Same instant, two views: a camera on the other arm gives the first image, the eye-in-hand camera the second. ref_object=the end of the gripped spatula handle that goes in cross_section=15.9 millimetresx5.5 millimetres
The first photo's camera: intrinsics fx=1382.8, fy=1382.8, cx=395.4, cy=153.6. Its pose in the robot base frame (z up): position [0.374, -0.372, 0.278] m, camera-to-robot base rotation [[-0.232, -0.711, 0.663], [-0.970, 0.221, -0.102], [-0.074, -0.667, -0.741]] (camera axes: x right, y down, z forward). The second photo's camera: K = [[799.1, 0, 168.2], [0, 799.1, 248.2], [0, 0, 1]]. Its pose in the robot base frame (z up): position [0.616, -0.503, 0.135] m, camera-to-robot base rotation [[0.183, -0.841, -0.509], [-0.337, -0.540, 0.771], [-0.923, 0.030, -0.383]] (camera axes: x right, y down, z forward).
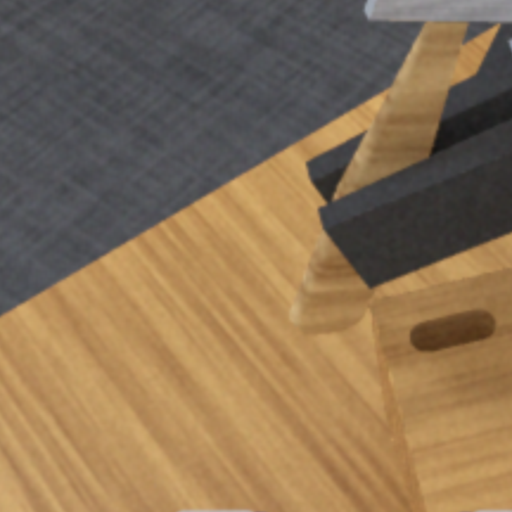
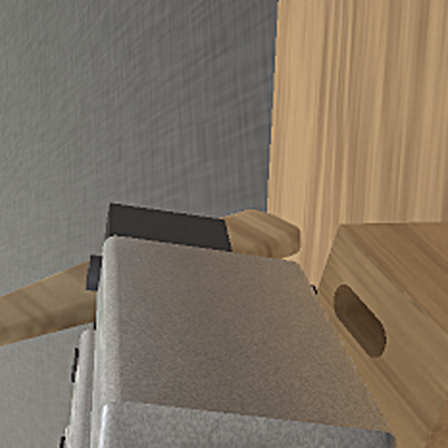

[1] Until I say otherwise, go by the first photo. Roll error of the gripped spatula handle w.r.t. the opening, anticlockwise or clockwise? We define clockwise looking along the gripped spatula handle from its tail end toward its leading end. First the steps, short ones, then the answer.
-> Across its leading end, its midline runs from (299, 329) to (343, 325)
Matched to the opening, that would run from (299, 327) to (343, 327)
So it's rolled about 6° anticlockwise
Answer: anticlockwise
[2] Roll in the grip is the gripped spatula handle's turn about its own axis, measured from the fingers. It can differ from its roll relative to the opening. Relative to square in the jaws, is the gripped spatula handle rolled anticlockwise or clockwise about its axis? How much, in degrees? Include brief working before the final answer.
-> Across its leading end, its midline runs from (299, 329) to (343, 325)
Square in the fingers, that would run from (299, 327) to (343, 327)
So it's rolled about 6° anticlockwise
Answer: 6° anticlockwise
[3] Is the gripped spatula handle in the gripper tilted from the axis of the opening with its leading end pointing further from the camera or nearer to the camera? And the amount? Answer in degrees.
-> 2° nearer
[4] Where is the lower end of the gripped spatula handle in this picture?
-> (321, 327)
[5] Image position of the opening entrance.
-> (453, 330)
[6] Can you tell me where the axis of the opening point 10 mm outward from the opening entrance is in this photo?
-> (450, 301)
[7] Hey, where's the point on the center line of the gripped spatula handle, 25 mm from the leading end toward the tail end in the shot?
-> (354, 247)
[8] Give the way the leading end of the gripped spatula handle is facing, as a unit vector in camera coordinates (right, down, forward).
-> [-0.29, 0.70, 0.66]
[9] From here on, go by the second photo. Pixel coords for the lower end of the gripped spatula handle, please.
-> (283, 227)
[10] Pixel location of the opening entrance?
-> (358, 320)
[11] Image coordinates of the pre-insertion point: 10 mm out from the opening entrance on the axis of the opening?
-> (313, 323)
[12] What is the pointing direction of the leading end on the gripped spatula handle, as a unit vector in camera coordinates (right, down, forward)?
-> [0.74, -0.23, 0.64]
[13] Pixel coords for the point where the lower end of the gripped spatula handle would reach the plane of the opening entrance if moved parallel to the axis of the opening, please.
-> (302, 227)
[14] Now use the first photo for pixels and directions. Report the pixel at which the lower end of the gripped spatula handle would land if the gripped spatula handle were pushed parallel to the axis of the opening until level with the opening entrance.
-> (324, 340)
